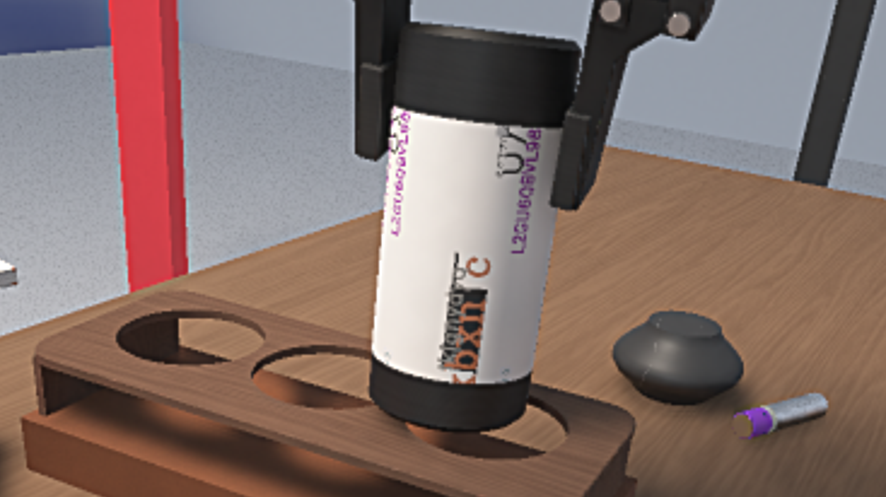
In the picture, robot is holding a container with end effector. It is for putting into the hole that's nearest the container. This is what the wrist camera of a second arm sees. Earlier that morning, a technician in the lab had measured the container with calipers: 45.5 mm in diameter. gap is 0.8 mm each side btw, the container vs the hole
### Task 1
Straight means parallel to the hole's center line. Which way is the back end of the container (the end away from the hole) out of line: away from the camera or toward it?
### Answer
Away from the camera
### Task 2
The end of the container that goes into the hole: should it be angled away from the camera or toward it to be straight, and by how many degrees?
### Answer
Away from the camera, 5.1°
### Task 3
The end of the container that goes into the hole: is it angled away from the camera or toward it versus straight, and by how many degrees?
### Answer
Toward the camera, 5.1°
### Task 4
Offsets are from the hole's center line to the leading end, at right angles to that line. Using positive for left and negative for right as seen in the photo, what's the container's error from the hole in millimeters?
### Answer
+12 mm
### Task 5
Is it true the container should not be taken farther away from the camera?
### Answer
Yes
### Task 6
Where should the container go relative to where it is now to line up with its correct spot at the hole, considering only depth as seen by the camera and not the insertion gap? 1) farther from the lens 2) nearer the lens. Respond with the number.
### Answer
2
